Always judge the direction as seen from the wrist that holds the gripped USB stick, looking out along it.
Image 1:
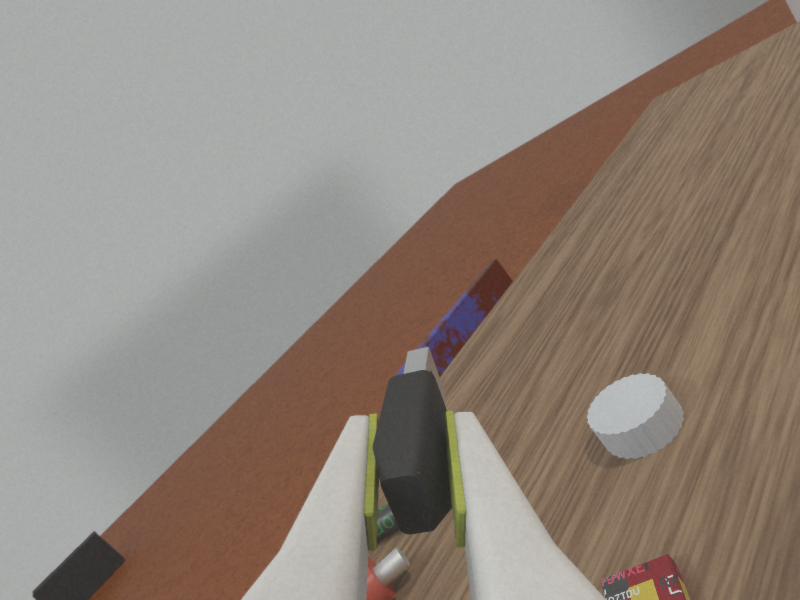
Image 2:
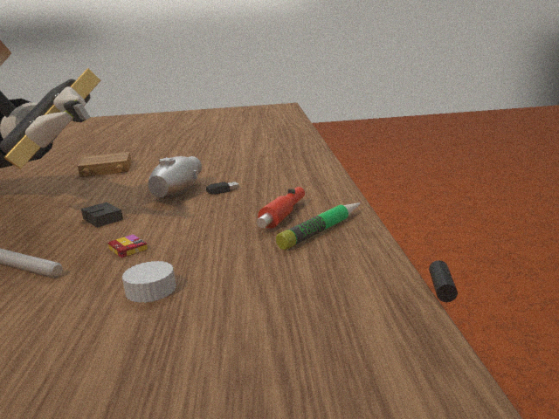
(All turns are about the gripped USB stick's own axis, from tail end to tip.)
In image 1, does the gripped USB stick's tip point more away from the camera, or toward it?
Away
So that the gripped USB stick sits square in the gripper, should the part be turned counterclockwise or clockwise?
Clockwise
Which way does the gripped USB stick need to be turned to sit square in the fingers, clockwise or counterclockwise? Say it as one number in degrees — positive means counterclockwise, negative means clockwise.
-16
